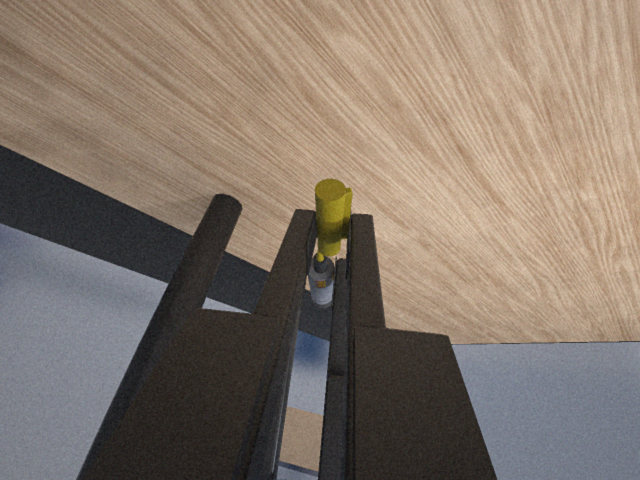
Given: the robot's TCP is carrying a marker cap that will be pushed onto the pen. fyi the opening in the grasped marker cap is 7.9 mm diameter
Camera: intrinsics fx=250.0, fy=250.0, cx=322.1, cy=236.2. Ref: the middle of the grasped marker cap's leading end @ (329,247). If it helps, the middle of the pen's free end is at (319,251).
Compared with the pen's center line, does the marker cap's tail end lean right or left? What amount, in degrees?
0°
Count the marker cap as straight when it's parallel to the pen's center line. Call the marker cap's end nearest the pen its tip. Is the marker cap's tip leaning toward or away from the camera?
It's leaning toward the camera.
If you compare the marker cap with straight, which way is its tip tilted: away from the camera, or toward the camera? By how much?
Toward the camera, 3 degrees
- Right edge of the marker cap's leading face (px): (340,246)
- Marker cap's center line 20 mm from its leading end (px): (329,219)
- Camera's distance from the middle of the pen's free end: 11.8 cm
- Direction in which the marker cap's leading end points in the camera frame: [0.01, 0.56, 0.83]
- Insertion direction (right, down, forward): [0.02, 0.52, 0.86]
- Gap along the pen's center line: 6.0 mm
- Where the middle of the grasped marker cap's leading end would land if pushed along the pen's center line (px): (329,253)
